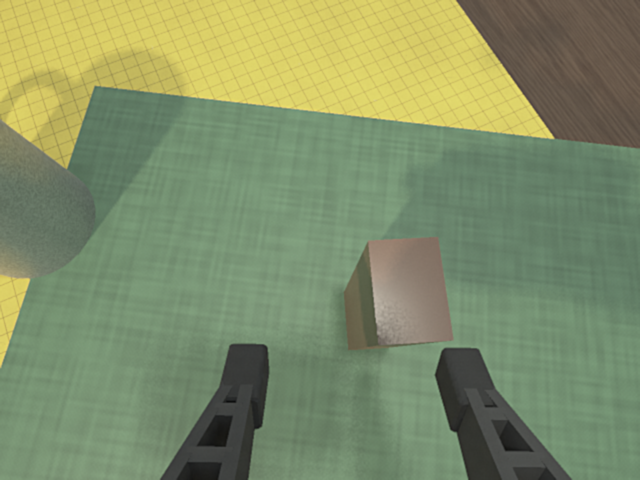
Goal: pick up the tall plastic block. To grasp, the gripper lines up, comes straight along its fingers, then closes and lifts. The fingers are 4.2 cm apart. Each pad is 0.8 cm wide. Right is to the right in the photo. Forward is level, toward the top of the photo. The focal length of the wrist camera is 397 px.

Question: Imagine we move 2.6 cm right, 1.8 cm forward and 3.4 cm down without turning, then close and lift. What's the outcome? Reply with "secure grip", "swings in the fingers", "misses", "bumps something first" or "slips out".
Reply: secure grip

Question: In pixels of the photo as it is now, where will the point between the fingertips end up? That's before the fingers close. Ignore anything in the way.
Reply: (418, 303)

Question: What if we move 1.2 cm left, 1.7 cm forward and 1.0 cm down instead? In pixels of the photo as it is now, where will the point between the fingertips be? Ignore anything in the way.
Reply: (306, 298)

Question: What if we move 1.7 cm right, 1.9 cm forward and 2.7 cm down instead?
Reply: (395, 297)

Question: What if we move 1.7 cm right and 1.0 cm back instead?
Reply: (426, 402)

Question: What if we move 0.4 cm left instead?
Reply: (338, 360)

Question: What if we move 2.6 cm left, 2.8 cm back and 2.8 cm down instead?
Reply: (258, 457)

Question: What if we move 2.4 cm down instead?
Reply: (345, 359)

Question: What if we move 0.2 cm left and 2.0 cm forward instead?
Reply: (342, 282)

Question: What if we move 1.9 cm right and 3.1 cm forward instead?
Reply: (422, 242)
